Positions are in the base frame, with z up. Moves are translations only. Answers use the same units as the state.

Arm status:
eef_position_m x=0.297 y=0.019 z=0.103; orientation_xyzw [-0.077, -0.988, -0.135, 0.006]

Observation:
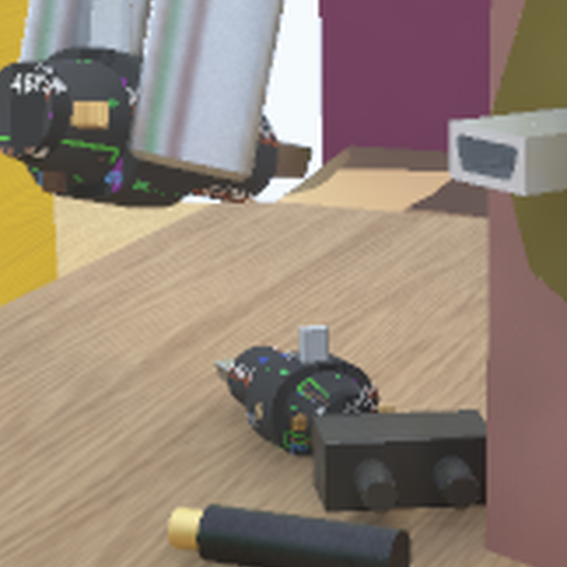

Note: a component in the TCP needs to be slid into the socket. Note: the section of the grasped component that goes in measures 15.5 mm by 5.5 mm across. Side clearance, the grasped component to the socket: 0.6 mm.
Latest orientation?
[-0.077, -0.988, -0.135, 0.006]
